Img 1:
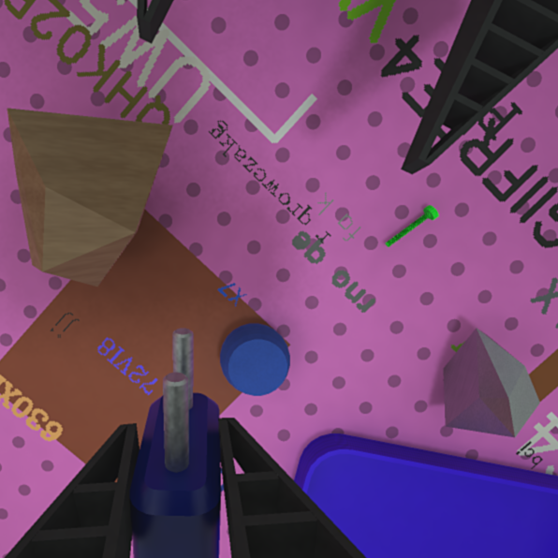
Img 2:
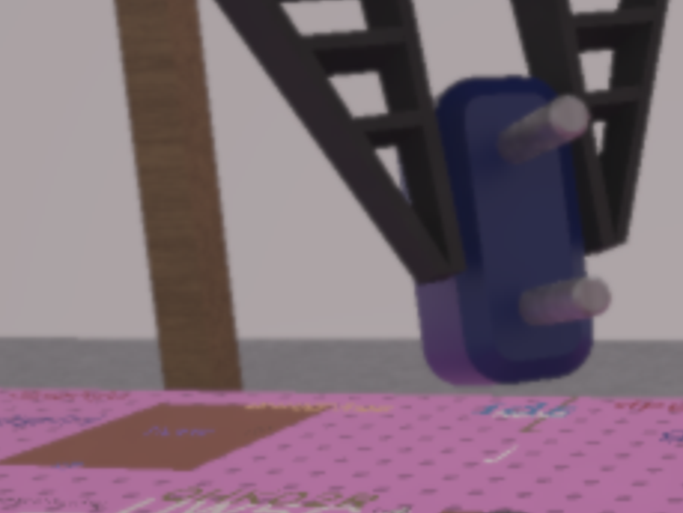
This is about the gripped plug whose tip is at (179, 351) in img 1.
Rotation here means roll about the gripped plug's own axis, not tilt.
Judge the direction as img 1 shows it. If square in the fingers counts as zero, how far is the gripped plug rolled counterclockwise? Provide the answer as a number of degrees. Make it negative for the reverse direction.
-4
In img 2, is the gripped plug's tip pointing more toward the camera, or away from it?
Toward
